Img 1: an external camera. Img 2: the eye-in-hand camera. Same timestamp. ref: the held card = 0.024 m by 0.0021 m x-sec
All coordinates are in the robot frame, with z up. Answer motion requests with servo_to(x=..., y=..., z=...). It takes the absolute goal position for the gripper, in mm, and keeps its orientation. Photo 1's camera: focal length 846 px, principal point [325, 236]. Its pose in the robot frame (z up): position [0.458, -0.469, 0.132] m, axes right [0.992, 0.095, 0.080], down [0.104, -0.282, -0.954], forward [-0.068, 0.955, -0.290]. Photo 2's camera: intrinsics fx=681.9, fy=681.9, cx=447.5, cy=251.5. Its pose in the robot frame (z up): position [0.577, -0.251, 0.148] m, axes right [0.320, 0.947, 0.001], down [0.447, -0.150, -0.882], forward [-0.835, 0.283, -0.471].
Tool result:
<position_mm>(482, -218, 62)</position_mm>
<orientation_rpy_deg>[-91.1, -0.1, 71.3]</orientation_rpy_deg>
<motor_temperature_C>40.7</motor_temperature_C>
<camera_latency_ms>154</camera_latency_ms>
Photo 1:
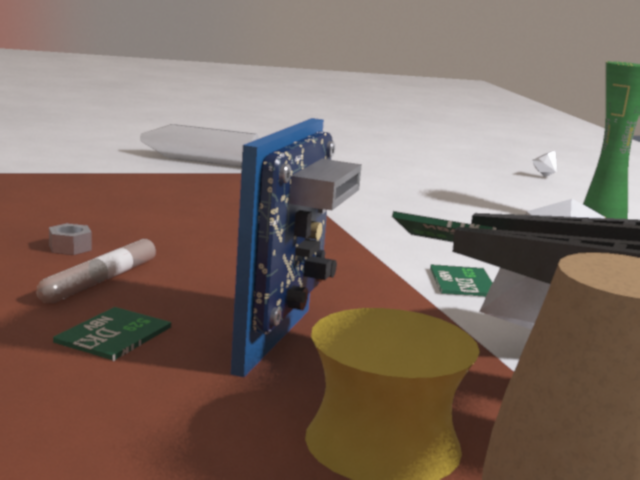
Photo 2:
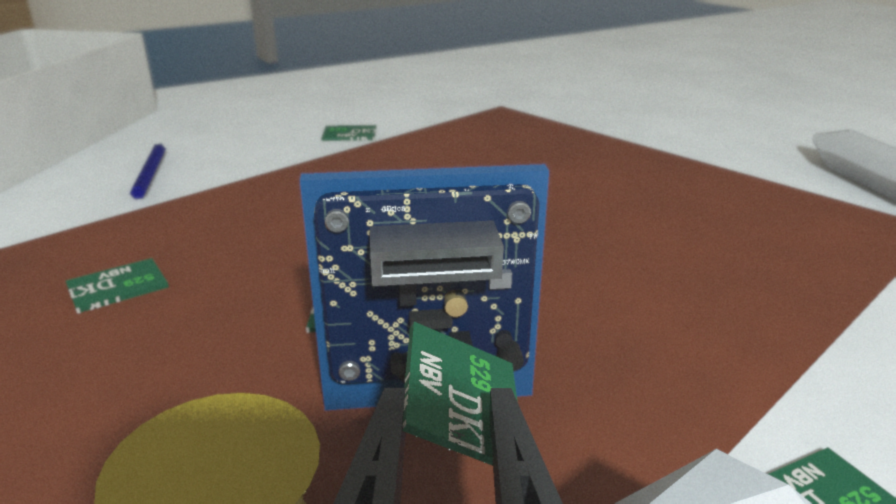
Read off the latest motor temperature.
40.7 C

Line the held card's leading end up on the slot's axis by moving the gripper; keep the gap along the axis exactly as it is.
servo_to(x=481, y=-221, z=72)
